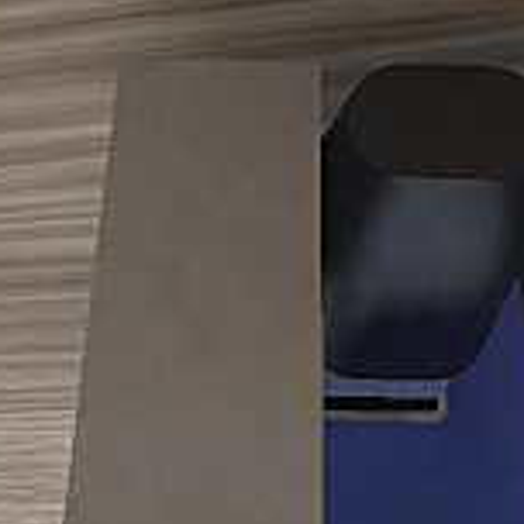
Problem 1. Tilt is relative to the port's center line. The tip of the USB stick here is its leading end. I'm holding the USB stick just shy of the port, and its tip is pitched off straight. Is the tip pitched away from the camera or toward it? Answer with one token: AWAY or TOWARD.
TOWARD
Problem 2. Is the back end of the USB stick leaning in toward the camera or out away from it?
away
